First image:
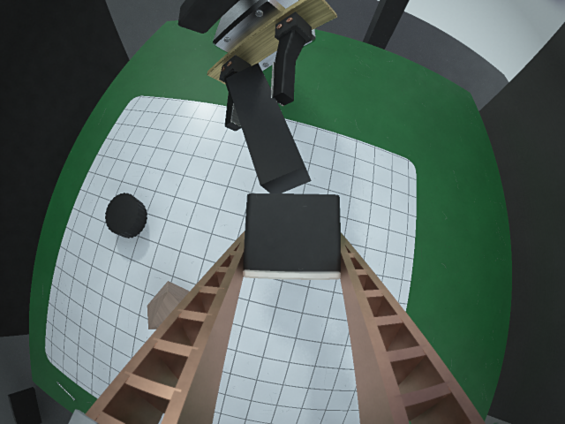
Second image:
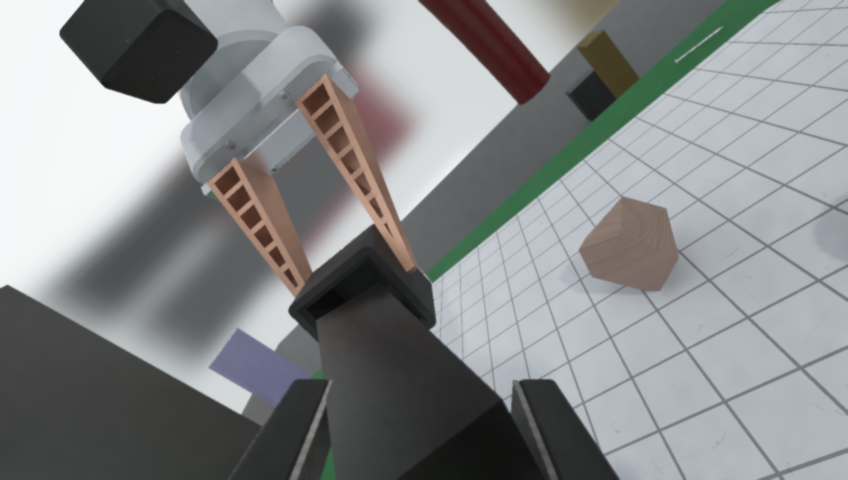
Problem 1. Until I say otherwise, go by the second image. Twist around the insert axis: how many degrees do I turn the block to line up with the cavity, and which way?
13°, counterclockwise

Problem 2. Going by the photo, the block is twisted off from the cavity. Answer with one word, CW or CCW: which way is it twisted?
CW

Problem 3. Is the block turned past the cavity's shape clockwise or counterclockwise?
clockwise

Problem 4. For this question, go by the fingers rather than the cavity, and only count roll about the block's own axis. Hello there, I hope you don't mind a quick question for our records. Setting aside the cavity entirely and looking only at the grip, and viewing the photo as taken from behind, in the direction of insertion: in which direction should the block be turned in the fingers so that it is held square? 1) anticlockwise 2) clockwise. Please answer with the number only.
2

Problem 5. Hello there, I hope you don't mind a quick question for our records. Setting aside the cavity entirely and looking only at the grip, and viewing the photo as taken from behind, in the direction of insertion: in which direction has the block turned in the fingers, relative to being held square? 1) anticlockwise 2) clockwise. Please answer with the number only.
1

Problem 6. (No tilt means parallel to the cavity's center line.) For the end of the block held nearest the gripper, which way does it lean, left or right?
right

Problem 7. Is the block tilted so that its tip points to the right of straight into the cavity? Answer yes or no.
no

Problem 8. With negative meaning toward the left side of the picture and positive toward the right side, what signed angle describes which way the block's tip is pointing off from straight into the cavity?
-13°

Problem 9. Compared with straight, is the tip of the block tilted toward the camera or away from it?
The tip is tilted 16° away from the camera.

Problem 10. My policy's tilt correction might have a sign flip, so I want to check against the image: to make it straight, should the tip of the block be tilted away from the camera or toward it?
The tip should be tilted toward the camera.

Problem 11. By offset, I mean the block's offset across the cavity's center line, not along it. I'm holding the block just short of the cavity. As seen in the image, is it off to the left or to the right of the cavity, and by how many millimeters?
To the right, 2 mm

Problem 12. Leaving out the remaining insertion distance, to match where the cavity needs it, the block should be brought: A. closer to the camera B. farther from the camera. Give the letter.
B
